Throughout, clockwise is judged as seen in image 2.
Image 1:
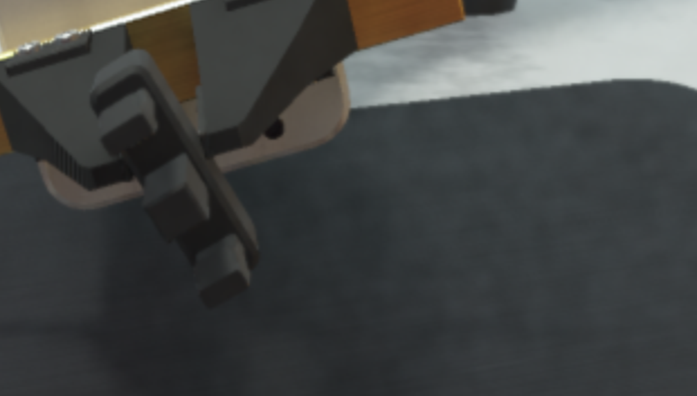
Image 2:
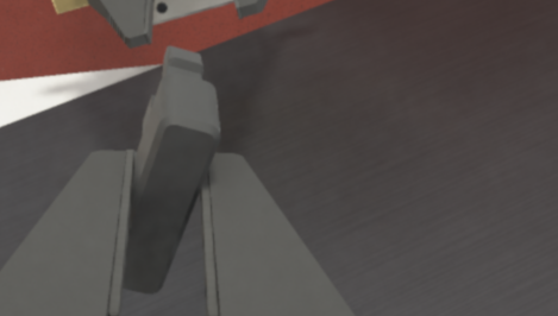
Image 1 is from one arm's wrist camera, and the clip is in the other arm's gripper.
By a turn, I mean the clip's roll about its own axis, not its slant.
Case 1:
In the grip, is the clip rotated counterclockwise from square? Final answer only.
no
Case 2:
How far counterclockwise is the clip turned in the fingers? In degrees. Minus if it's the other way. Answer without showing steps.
-16
